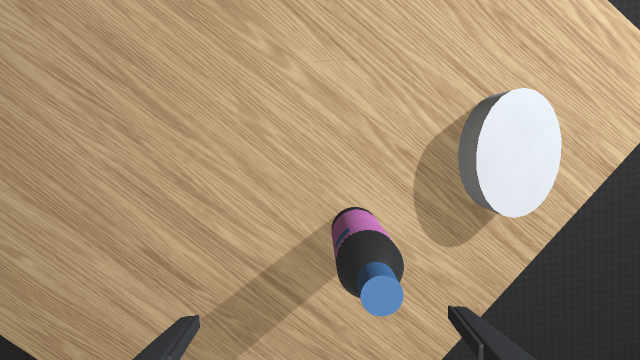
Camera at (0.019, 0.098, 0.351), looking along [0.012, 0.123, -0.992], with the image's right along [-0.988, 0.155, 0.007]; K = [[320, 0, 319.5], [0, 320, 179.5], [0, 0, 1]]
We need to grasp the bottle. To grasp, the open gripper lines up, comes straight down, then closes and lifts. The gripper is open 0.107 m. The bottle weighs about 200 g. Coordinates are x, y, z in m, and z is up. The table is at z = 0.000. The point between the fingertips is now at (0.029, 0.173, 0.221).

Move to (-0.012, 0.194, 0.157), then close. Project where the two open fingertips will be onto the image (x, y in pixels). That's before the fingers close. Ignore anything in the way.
(305, 284) and (473, 278)

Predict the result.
The fingers miss it, and close on air.

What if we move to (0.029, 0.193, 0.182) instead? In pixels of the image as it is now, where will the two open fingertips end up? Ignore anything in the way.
(232, 315) and (423, 308)

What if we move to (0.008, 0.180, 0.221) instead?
(250, 329) and (497, 320)

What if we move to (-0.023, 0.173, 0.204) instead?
(318, 285) and (540, 277)

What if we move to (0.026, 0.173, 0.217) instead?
(209, 315) and (450, 306)
